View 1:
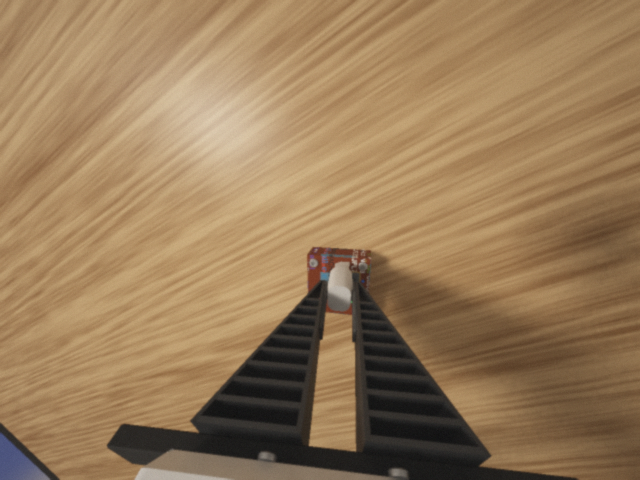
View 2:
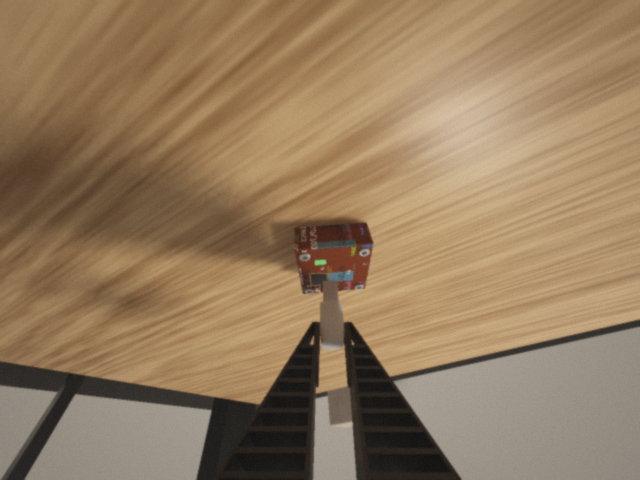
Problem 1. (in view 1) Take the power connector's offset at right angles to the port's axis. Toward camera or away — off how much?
7 mm toward the camera.
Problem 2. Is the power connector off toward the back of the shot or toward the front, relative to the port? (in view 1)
Toward the front
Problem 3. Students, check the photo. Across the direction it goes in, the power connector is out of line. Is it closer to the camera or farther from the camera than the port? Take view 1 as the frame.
Closer
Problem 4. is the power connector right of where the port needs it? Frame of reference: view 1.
no
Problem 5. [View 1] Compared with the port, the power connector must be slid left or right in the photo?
Right
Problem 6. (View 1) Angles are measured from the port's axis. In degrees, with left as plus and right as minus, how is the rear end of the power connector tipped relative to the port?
-4°
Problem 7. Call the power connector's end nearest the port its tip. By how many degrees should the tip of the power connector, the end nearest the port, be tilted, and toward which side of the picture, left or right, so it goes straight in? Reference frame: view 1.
4° to the right
